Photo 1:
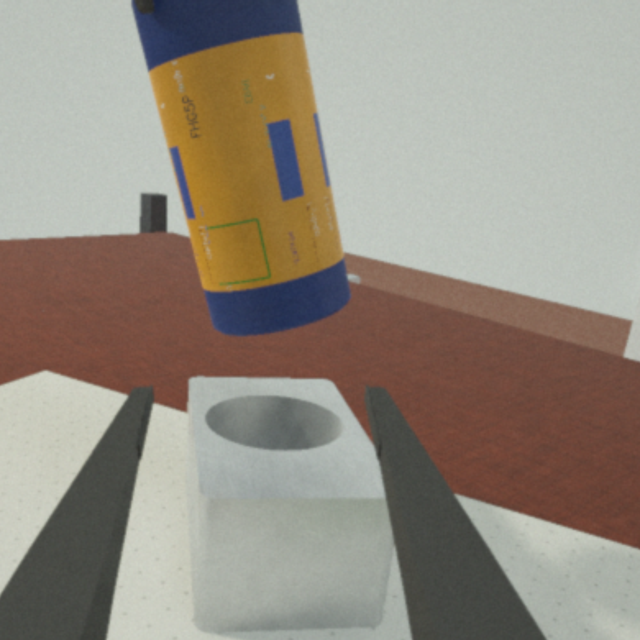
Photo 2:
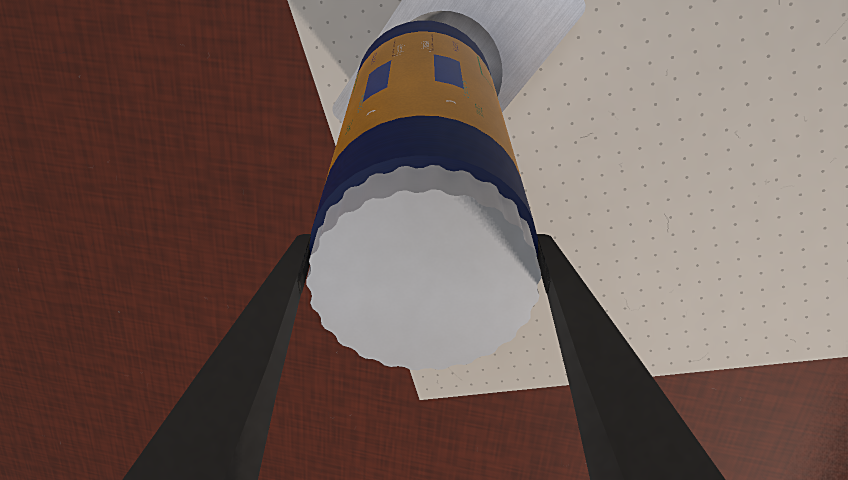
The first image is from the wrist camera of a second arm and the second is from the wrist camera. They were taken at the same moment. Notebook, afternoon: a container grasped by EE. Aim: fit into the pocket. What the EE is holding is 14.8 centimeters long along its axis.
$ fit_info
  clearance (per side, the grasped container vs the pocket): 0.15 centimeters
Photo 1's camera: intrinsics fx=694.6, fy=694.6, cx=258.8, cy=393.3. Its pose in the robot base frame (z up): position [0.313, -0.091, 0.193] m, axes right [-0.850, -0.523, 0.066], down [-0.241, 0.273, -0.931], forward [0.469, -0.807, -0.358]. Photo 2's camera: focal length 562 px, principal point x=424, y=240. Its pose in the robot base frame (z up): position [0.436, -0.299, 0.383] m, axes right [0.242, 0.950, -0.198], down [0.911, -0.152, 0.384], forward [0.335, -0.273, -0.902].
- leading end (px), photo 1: x=282, y=313
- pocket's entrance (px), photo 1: x=274, y=420
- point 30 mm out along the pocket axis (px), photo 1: x=279, y=361
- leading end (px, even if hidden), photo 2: x=423, y=89
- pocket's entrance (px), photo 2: x=442, y=74
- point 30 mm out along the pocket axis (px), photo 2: x=432, y=81
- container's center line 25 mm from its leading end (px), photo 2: x=423, y=109
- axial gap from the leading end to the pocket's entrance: 52.5 mm
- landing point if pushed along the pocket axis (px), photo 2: x=442, y=75
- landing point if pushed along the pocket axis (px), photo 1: x=273, y=420
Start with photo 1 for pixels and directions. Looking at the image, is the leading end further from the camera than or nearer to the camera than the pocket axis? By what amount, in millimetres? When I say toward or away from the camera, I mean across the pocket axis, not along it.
0.3 mm further
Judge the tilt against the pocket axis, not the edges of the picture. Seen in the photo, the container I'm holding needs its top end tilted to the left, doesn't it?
No
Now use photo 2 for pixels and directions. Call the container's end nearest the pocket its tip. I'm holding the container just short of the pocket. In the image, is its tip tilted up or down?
Up
